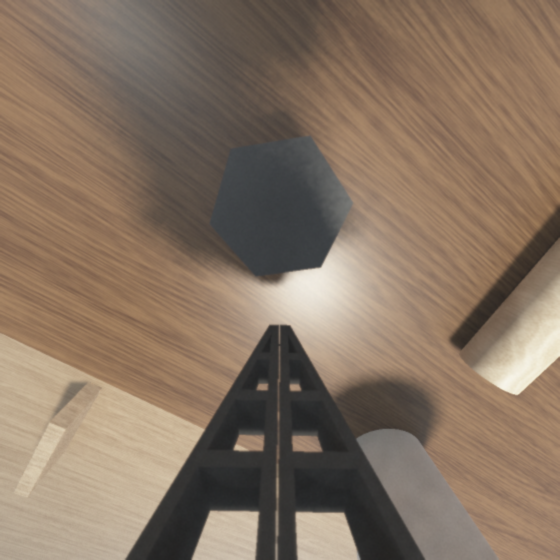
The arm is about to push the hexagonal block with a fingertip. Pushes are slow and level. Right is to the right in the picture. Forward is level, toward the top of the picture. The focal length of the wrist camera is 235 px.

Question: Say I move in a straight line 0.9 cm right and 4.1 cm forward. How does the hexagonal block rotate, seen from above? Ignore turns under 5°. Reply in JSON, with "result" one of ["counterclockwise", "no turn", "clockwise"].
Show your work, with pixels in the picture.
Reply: The push goes from (279, 331) to (304, 237).
In the picture, it goes mostly up.
The center of mass is at (280, 208).
The push's line passes right of the center of mass.
Pushing up, right of the center of mass, turns it counterclockwise.
Answer: {"result": "counterclockwise"}

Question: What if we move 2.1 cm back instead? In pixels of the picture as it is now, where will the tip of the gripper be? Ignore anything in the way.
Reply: (278, 369)
